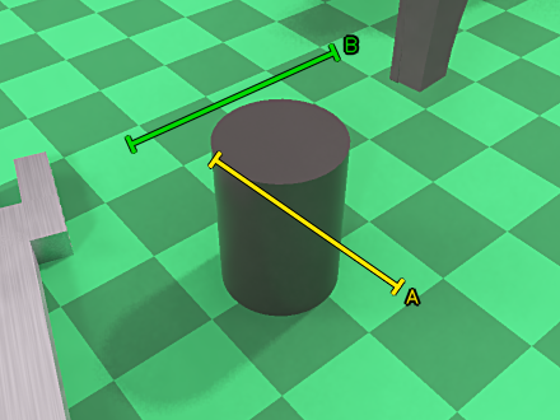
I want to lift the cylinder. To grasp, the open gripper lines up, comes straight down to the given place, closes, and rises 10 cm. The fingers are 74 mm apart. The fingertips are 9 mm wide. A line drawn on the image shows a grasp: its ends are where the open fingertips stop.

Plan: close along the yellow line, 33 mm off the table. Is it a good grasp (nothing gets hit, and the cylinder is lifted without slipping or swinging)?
Yes.
